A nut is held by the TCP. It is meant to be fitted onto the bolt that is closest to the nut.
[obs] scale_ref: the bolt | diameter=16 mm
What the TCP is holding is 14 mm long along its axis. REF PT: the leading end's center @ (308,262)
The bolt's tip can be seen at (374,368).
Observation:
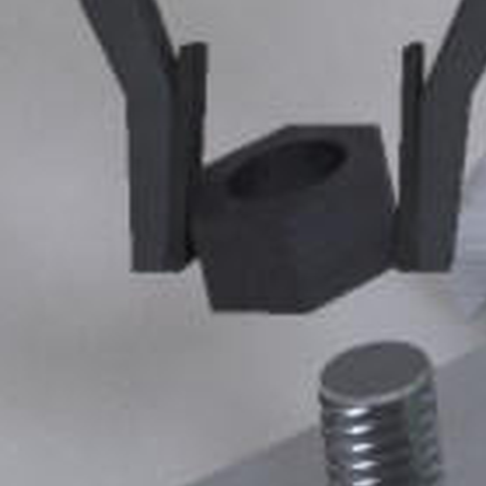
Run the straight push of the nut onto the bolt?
Not yet. Tilt the nut's upper end 6° right, pivoting on its leading end. Shift the nut 0.0072 m right and 0.0015 m toward the camera. Then slide it straight on.
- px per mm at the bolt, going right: 7.5
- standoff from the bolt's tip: 0.0159 m
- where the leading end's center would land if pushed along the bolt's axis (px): (320,372)
